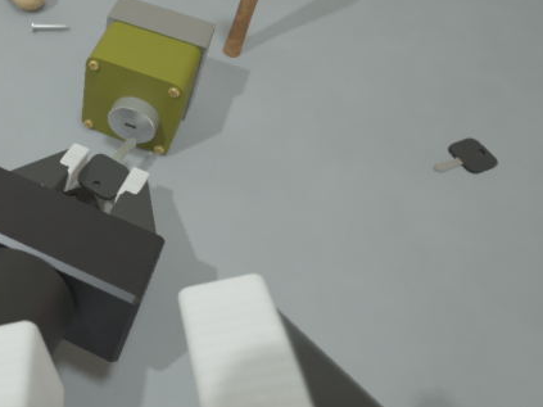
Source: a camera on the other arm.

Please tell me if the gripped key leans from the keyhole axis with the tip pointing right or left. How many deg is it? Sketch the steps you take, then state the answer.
Tip at [134, 139]
30 mm back along its center line: [106, 173]
If it were straight, that would be at [115, 178]
The difference has a component of 10.6 px left
At about 1.81 px/mm, that's 10.6 / 1.81 = 5.9 mm
Its tail end leans asin(5.9 / 30) = 11° that way, so its tip points right
=> Right, 11 deg
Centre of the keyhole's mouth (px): [130, 125]
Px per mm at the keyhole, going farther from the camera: 1.1
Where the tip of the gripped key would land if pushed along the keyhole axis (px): [138, 131]
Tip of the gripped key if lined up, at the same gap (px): [126, 133]
